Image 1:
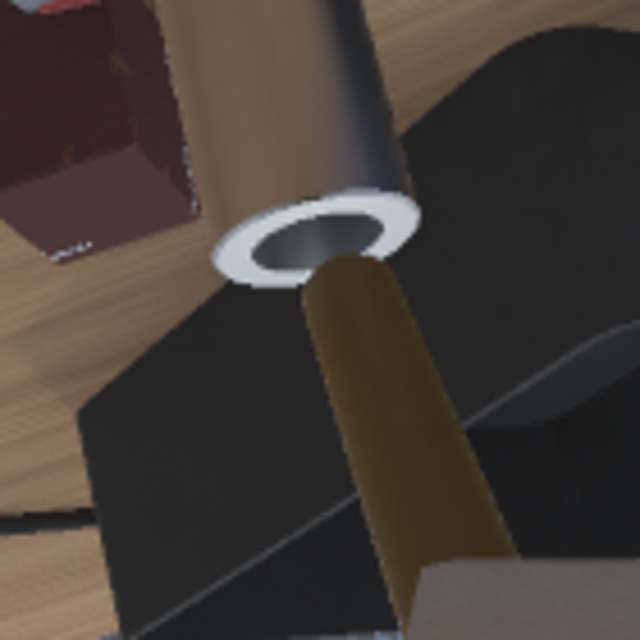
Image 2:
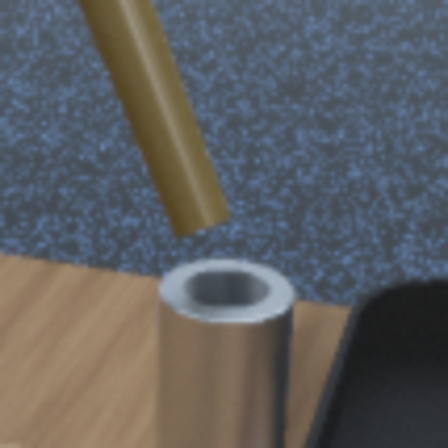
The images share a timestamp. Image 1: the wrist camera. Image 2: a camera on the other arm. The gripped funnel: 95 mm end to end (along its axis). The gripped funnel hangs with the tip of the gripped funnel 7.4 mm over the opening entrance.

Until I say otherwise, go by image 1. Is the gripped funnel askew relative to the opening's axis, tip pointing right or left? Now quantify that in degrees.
3° left
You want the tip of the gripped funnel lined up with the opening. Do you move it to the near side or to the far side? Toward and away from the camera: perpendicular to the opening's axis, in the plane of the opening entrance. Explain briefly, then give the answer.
Image 1: tip at (349, 292), opening at (317, 242)
Image 2: tip at (203, 227), opening at (226, 288)
Let g be the gap along the axis, d the offset away from image 1's camera, and s the offset to the right in image 1
s ≈ 1.7 mm
In image 1 it looks 4.8 mm out along the axis: 0.92 g + 0.38 d = 4.8
In image 2 it looks -3.7 mm across the axis (right is positive): 0.86 d + 0.51 s = -3.7
Solving: g = 7.4 mm, d = -5.3 mm
So: far side
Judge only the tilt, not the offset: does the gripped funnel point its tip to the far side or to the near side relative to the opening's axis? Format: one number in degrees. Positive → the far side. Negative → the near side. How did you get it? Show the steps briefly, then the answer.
If it were straight, the gripped funnel would be seen about 69° from end-on
It's seen about 39° from end-on
Its back end leans 69 - 39 = 30° to the near side, so its tip points to the far side
So: 30
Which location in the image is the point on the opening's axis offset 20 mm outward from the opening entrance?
(369, 447)
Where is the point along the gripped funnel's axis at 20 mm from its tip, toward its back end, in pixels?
(403, 439)
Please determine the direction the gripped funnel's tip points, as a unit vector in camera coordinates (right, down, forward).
[-0.26, -0.50, 0.83]
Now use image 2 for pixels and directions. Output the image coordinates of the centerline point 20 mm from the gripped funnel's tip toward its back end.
(152, 95)
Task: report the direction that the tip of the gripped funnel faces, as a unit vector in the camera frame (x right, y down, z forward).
[0.36, 0.93, 0.08]
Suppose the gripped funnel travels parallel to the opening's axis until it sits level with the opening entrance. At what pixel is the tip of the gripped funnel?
(201, 274)
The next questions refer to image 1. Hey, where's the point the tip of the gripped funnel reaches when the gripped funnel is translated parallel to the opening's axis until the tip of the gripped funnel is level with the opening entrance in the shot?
(330, 216)
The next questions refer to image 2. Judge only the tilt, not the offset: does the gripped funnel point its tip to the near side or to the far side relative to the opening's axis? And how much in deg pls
20° to the near side
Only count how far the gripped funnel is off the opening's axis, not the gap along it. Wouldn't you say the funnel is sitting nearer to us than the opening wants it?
No
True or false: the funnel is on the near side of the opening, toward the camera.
False
